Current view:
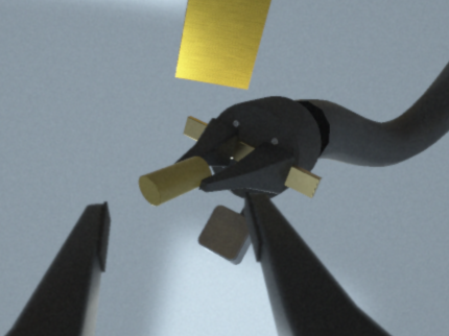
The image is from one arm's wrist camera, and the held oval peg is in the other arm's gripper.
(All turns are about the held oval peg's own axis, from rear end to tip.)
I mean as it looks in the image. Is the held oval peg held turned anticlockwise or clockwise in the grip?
Clockwise
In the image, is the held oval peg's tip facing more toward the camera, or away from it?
Toward
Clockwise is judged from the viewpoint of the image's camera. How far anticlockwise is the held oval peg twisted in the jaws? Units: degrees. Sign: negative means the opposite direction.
-29.9
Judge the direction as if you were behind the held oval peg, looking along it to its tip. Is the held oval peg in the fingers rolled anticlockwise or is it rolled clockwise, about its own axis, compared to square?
Anticlockwise
